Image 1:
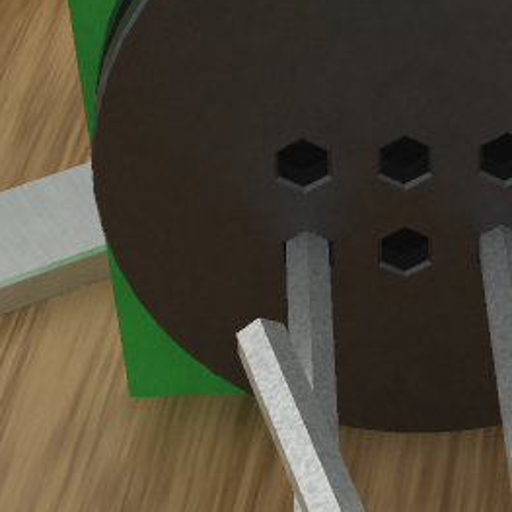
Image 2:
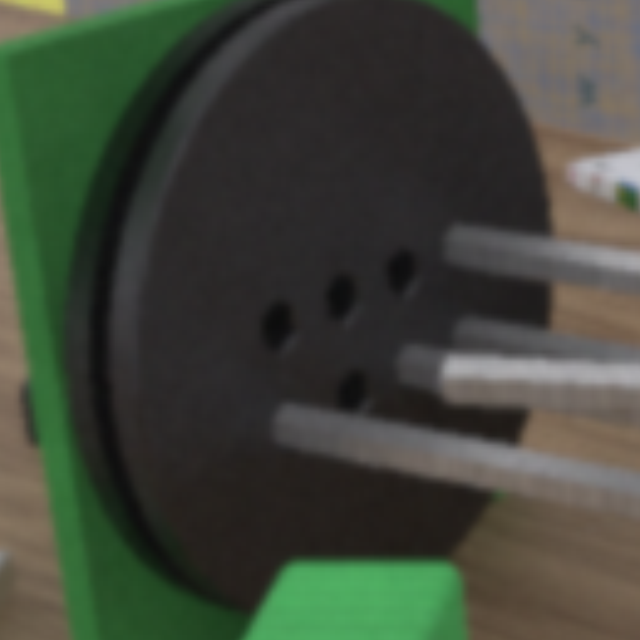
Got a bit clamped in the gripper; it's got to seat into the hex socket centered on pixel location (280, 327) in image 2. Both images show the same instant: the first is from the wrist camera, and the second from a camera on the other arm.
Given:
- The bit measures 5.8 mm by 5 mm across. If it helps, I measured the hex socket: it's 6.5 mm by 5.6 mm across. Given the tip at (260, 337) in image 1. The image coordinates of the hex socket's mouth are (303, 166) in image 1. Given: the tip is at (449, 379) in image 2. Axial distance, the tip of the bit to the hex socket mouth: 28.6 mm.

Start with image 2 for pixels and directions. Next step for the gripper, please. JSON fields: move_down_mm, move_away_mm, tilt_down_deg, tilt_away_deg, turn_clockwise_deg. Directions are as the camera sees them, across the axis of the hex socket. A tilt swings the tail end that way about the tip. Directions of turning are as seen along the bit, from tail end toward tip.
{"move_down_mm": -2.4, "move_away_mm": 4.6, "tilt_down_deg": 7, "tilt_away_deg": -13, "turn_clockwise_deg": 1}
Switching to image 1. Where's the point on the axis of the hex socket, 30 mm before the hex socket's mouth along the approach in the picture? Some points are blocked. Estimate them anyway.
(310, 343)
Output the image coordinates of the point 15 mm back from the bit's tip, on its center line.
(300, 432)
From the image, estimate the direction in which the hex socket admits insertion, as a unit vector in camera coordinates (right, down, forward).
[-0.07, -0.78, 0.62]
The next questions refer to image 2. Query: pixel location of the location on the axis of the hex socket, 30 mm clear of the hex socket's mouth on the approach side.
(487, 365)
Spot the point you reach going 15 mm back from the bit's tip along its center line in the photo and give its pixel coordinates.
(575, 386)
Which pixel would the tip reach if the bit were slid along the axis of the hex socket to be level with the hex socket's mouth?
(251, 342)
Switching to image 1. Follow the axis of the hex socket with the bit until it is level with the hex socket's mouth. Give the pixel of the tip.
(257, 168)
